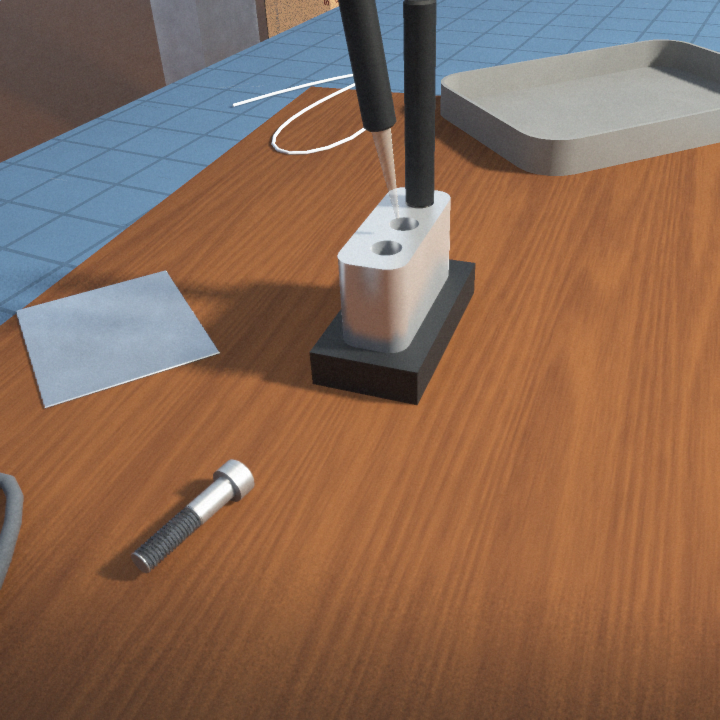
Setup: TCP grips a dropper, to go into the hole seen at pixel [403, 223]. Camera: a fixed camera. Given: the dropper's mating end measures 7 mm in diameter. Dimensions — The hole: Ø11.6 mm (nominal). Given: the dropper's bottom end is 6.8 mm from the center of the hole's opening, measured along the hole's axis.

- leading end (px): (397, 218)
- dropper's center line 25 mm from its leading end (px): (385, 153)
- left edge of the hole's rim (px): (388, 224)
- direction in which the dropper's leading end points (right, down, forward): [0.20, 0.80, 0.56]
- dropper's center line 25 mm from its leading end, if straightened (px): (396, 152)
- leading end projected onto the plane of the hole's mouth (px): (397, 234)

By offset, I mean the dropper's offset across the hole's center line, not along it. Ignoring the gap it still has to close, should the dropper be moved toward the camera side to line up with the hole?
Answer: No

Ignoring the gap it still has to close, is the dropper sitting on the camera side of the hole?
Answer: Yes

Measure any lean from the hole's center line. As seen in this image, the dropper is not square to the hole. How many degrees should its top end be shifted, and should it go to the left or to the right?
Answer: 9 degrees, to the right

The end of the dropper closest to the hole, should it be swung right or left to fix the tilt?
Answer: It should be swung left.
